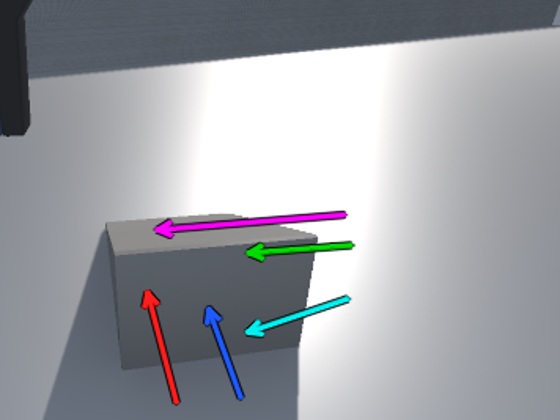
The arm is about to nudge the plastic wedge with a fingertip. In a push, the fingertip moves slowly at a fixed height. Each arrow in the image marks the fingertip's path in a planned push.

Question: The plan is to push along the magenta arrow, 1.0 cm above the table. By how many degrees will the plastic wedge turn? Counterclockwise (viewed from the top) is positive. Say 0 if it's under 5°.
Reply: 39

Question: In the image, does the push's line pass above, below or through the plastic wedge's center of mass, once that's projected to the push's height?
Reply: Above it

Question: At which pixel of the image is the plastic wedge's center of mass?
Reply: (194, 265)
